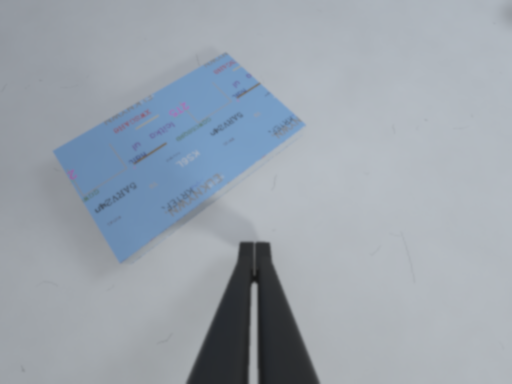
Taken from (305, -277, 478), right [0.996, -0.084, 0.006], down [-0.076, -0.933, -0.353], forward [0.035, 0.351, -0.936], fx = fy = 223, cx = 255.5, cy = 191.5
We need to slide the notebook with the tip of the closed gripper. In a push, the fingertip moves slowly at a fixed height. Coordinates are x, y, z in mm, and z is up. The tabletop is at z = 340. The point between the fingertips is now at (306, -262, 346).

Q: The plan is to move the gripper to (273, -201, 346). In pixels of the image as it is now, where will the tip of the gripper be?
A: (198, 159)

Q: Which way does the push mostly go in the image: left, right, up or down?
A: up

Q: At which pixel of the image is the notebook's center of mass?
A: (185, 142)

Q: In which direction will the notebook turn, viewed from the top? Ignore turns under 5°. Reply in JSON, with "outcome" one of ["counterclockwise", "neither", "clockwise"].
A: {"outcome": "neither"}

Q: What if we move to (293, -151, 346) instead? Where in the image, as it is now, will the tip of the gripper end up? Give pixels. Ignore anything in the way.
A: (225, 98)

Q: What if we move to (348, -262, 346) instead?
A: (327, 242)
